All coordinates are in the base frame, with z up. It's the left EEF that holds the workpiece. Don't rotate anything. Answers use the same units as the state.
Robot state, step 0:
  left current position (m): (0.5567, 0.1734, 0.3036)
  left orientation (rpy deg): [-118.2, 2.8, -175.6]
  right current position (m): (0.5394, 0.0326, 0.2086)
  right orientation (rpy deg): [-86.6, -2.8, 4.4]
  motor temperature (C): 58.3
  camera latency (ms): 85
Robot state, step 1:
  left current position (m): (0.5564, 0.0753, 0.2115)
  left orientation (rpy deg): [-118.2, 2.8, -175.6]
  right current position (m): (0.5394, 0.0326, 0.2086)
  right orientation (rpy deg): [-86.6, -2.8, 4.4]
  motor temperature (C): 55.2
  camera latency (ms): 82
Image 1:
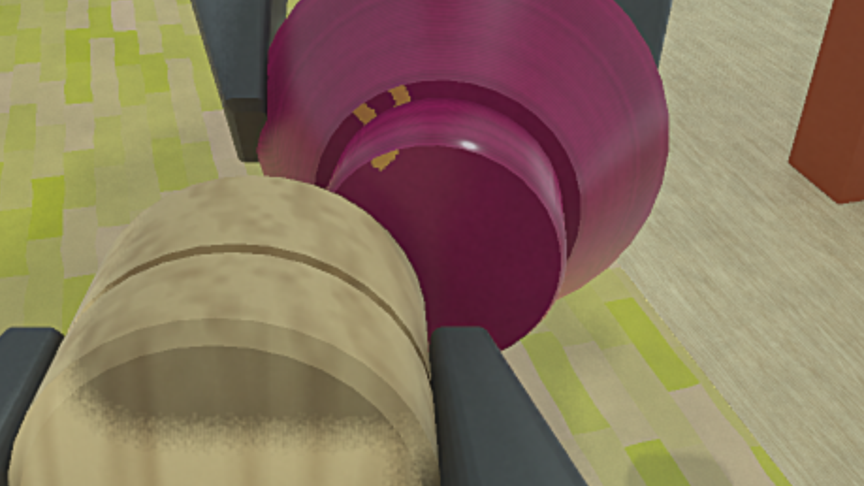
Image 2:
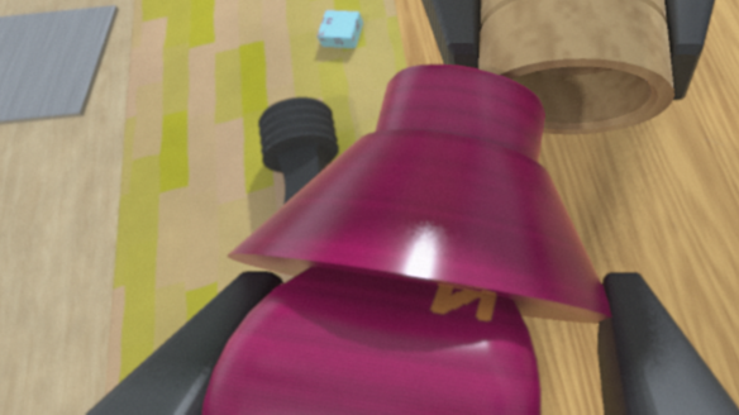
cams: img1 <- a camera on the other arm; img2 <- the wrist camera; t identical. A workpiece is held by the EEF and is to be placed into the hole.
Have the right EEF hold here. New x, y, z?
(0.5394, 0.0326, 0.2086)

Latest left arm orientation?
[-118.2, 2.8, -175.6]
